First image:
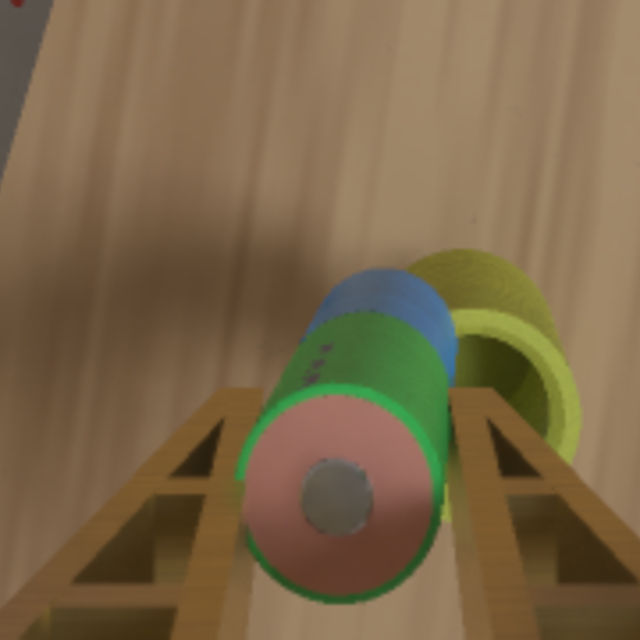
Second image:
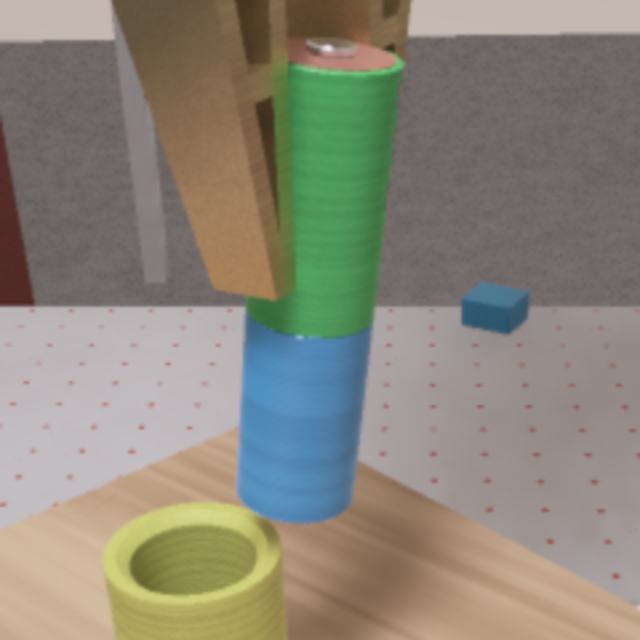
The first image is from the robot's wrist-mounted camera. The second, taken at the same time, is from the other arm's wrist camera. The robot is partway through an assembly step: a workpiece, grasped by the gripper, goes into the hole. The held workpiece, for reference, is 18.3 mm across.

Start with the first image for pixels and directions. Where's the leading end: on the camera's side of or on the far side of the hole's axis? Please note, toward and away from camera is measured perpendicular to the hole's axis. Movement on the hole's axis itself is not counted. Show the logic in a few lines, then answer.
The first image: leading end at [384, 341], hole at [474, 416]
The second image: leading end at [294, 492], hole at [192, 550]
Let g be the gap along the axis, d the offset away from the first image's camera, and s the offset to the right in the first image
s ≈ -10.8 mm
In the first image it looks -10.2 mm out along the axis: 0.33 g + 0.94 d + 0.07 s = -10.2
In the second image it looks 7.0 mm out along the axis: 0.83 g + 0.34 d - 0.45 s = 7.0
Solving: g = 7.8 mm, d = -12.8 mm
Answer: Camera's side
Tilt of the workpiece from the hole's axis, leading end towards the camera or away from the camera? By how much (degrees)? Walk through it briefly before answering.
Leading end at [384, 341]
50 mm back along its center line: [351, 447]
If it were straight, that would be at [382, 503]
The difference has a component of 56.5 px towards the camera
At about 10.65 px/mm, that's 56.5 / 10.65 = 5.3 mm
Its back end leans asin(5.3 / 50) = 6° that way, so its leading end points away from the camera
Answer: Away, 6°
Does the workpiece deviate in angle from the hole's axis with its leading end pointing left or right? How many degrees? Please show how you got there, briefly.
Leading end at [384, 341]
50 mm back along its center line: [351, 447]
If it were straight, that would be at [382, 503]
The difference has a component of 26.5 px left
At about 10.48 px/mm, that's 26.5 / 10.48 = 2.5 mm
Its back end leans asin(2.5 / 50) = 3° that way, so its leading end points right
Answer: Right, 3°
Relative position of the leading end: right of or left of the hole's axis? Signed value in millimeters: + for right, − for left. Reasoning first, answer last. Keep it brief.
Leading end at [384, 341], hole at [474, 416]
Gap along the axis ≈ 7.9 mm
Pushed straight in, it lands at [384, 323]
Its miss has a component of 82.5 px left
Scale that way ≈ 7.64 px/mm
Offset = 82.5 / 7.64 = 10.8 mm
Answer: -10.8
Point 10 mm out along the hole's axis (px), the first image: [478, 445]
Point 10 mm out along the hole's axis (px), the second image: [186, 496]
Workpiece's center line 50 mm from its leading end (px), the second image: [321, 173]
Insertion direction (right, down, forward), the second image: [0.02, 0.83, 0.56]
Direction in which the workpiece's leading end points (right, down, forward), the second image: [-0.09, 0.82, 0.56]
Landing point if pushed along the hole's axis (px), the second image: [297, 534]
